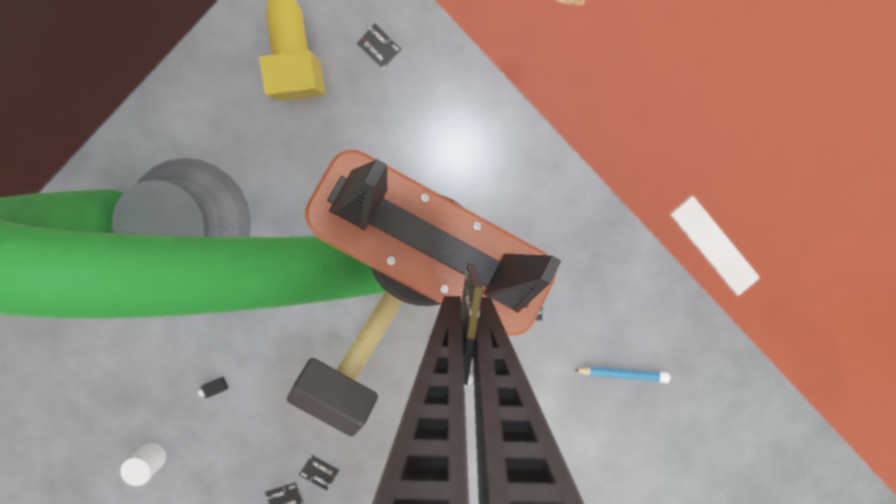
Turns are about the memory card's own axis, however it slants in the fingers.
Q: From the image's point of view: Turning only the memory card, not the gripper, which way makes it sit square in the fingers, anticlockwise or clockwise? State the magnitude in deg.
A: 6 degrees anticlockwise
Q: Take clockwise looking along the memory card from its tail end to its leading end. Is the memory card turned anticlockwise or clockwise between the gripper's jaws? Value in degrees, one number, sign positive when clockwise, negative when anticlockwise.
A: 6
